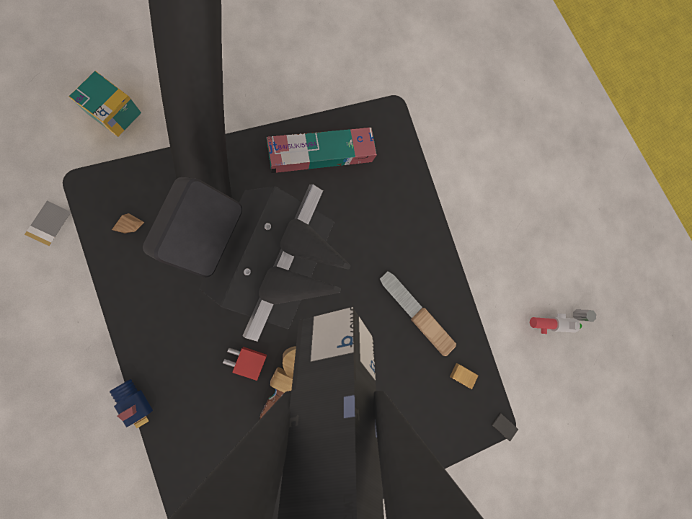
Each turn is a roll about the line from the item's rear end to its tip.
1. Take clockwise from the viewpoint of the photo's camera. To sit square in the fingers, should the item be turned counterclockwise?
No
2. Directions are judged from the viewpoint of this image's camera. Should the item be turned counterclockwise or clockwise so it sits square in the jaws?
Clockwise
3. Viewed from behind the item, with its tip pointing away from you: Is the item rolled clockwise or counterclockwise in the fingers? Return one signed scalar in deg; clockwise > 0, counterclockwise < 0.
-22
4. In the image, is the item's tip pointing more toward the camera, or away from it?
Away
